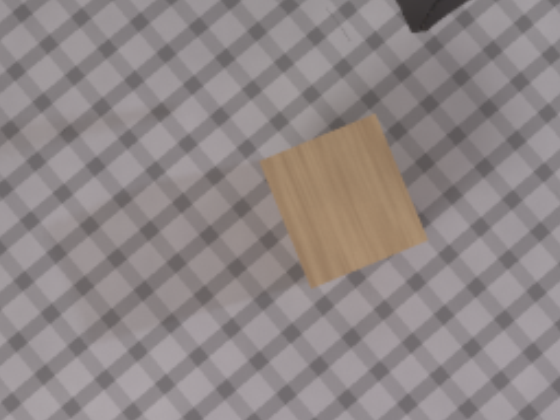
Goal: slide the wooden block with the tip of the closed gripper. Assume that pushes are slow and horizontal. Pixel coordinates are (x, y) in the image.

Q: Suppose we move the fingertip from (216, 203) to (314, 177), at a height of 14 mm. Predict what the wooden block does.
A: It slides, and turns clockwise by about 35° (seen from above).

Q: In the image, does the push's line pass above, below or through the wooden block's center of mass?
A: Above it

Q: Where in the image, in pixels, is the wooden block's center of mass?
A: (342, 205)
